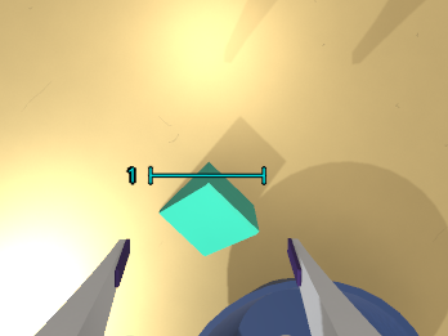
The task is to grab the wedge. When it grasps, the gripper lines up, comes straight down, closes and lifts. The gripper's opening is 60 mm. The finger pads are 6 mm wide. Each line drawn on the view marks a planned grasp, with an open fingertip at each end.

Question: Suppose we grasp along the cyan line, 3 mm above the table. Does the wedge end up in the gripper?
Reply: No.
